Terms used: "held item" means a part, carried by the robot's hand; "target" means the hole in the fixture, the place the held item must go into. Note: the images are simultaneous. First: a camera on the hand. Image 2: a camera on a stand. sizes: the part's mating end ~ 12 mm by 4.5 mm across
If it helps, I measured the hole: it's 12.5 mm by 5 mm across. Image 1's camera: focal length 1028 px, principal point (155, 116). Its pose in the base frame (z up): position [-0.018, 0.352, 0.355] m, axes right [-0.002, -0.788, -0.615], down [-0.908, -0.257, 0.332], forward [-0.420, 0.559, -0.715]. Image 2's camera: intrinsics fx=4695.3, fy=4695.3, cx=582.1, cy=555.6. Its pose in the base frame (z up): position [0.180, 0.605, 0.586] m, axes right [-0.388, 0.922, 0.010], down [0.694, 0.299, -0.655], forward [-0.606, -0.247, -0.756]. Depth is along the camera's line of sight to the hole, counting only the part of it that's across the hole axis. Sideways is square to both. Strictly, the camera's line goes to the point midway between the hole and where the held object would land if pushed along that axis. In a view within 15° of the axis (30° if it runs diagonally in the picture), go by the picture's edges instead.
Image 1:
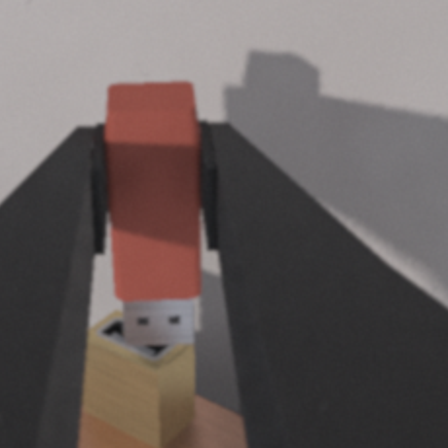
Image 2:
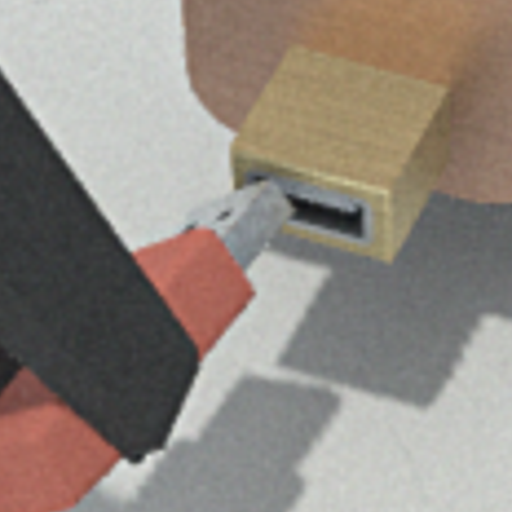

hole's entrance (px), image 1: (135, 338)
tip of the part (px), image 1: (159, 336)
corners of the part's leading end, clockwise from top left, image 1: (124, 328), (193, 326), (194, 344), (124, 347)
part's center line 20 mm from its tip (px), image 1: (156, 244)
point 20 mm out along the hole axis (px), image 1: (131, 240)
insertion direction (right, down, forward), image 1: [0.03, 0.92, 0.40]
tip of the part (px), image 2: (245, 208)
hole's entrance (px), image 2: (309, 207)
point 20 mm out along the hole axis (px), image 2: (232, 336)
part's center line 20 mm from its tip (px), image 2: (151, 319)
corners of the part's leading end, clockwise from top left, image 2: (193, 205), (273, 176), (297, 211), (217, 239)
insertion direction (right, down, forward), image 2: [0.36, -0.70, 0.61]
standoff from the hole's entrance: 3.1 mm
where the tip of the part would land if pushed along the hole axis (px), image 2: (257, 188)
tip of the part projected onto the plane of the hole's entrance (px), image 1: (160, 351)
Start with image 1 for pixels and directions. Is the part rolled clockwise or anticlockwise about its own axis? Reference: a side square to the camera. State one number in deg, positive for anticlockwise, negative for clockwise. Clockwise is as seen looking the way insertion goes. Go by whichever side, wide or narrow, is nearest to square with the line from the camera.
0
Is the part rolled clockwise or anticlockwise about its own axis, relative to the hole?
anticlockwise
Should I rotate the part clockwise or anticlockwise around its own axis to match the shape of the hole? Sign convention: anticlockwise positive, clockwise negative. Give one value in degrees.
-39
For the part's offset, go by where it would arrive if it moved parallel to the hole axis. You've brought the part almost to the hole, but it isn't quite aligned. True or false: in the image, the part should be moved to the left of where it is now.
True
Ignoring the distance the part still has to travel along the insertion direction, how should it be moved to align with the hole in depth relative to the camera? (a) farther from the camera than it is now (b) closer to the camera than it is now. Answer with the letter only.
a
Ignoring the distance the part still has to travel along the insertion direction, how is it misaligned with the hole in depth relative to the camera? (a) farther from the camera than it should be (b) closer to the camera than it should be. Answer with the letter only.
b
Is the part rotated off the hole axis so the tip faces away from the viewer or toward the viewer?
away
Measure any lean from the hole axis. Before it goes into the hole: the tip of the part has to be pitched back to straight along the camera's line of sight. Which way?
Toward the lens
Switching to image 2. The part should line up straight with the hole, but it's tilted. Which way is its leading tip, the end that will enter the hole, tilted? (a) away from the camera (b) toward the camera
a
